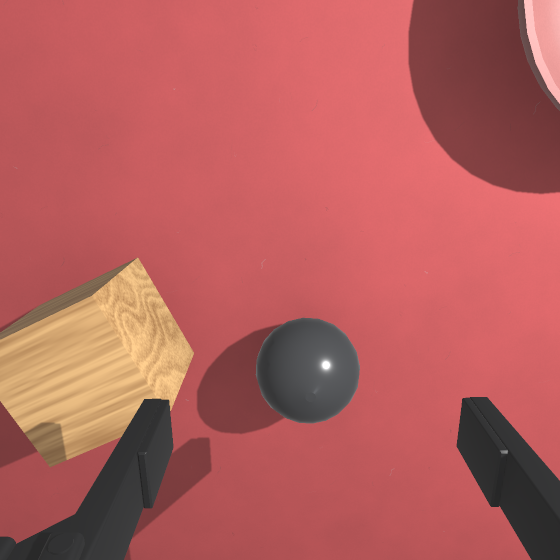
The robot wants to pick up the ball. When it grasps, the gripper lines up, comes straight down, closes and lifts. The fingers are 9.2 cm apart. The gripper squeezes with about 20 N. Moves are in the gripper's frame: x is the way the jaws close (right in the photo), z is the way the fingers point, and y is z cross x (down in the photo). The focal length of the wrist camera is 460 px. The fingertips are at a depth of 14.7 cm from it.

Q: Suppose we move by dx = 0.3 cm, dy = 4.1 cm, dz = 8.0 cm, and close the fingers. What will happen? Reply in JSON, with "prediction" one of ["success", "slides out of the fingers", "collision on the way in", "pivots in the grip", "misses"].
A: {"prediction": "success"}

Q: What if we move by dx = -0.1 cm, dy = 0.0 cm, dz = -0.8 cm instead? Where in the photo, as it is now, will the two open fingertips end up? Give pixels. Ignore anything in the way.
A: (160, 439) and (464, 438)

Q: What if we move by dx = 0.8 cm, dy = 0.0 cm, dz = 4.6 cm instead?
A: (216, 357) and (437, 356)

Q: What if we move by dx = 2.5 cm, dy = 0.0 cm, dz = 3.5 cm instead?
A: (255, 370) and (489, 368)
